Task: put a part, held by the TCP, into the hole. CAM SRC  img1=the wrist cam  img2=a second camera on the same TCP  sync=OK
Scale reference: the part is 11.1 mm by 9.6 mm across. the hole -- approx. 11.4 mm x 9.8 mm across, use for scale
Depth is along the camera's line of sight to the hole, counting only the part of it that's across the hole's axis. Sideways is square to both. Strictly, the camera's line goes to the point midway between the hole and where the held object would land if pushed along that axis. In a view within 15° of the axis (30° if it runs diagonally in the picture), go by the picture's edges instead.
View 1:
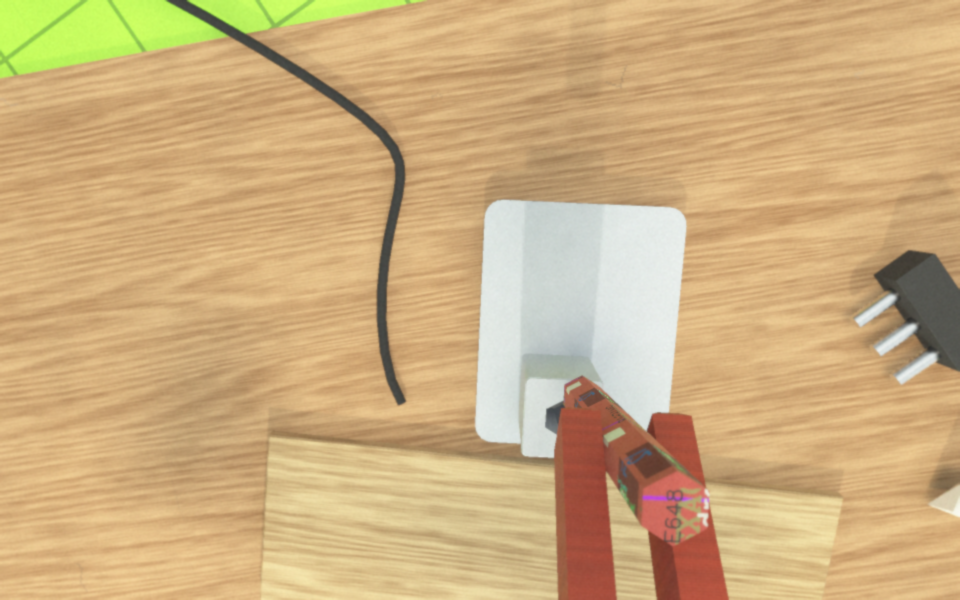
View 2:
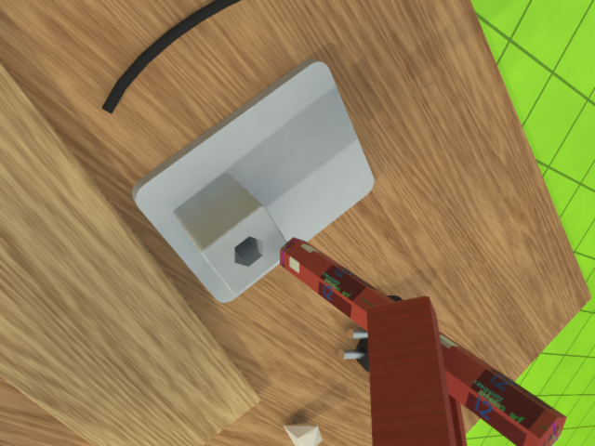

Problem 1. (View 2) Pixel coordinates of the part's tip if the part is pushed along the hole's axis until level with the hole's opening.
(279,239)
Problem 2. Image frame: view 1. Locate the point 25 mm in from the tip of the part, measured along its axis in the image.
(597,414)
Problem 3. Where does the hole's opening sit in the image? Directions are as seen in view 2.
(248,251)
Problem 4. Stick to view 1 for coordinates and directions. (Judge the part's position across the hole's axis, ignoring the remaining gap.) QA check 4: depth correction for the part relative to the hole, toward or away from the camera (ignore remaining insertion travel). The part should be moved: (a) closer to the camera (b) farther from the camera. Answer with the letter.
b
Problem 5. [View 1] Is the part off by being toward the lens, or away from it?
Toward the lens, 8 mm.
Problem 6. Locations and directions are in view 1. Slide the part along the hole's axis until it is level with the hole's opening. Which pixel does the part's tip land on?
(577,385)
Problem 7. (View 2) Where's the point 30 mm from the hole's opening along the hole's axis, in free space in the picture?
(295,304)
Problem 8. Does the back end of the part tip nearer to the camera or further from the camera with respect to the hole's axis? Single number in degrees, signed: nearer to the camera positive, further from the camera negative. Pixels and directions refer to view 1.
5.9
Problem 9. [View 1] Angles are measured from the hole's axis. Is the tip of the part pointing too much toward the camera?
No
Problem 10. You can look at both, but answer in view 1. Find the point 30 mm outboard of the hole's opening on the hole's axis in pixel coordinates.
(574,460)
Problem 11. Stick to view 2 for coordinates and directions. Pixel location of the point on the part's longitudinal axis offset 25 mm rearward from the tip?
(344,290)
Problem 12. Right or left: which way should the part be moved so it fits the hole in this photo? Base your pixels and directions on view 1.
left
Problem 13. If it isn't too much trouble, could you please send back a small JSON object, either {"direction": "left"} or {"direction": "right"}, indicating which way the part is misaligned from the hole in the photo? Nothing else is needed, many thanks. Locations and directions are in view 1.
{"direction": "right"}
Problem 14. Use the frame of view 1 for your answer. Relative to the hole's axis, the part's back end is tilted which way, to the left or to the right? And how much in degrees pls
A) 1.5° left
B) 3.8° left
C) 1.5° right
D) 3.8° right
D
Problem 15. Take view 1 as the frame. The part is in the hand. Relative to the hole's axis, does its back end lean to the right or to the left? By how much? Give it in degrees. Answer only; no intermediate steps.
3.8° right
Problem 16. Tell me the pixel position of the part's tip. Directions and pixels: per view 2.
(292,252)
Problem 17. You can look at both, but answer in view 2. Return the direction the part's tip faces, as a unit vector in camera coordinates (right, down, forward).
[-0.59, -0.38, 0.71]
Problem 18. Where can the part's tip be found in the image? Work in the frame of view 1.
(581,395)
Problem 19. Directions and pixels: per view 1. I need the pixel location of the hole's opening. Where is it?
(562,419)
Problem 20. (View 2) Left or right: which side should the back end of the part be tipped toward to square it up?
Left
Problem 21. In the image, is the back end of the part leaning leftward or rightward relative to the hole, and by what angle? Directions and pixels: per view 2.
Rightward, 6.6°
